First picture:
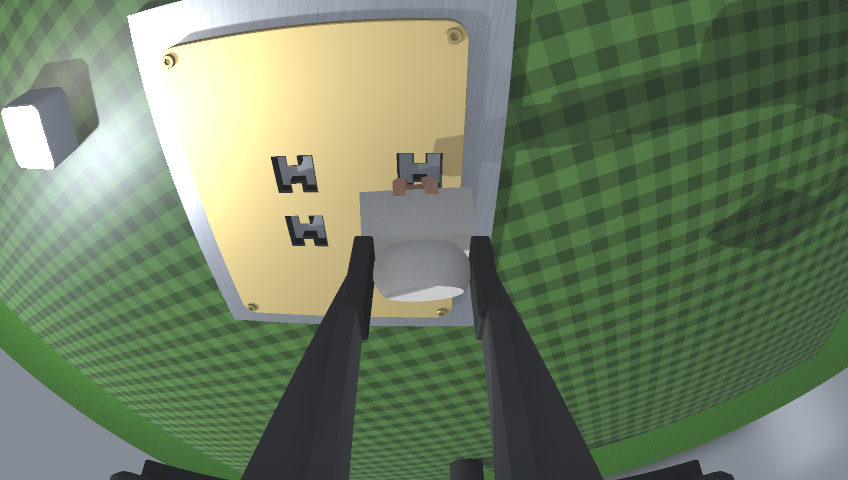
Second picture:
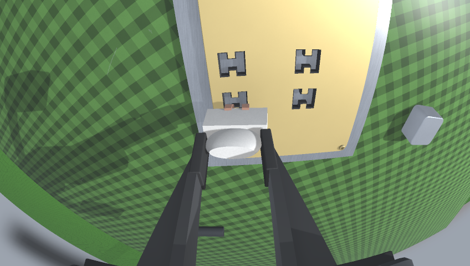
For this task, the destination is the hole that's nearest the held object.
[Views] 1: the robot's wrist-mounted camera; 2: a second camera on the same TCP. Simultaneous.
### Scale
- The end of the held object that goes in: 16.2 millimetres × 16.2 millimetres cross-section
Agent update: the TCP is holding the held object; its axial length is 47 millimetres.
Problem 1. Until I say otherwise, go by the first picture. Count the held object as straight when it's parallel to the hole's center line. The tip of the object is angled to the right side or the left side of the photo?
It is angled to the left side.

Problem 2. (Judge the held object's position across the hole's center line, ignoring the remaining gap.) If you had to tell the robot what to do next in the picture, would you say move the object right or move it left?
I'd say move it right.

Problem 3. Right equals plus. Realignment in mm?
2.0 mm

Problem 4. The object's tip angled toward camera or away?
toward
